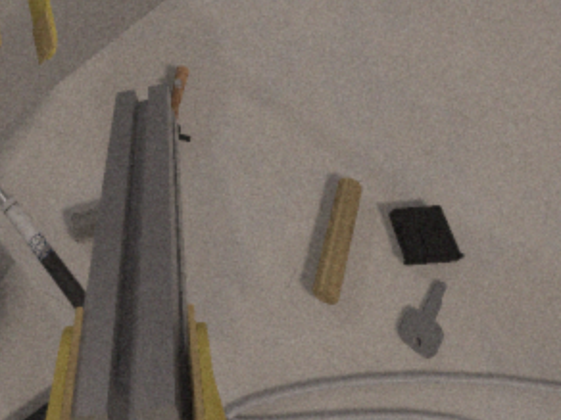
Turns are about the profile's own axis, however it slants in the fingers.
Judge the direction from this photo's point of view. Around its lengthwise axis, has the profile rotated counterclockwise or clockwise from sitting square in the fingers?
Counterclockwise
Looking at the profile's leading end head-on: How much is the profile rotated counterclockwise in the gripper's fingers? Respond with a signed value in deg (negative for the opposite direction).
-11
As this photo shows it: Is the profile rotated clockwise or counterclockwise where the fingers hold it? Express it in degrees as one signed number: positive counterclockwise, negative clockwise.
11
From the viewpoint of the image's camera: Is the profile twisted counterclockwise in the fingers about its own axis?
Yes
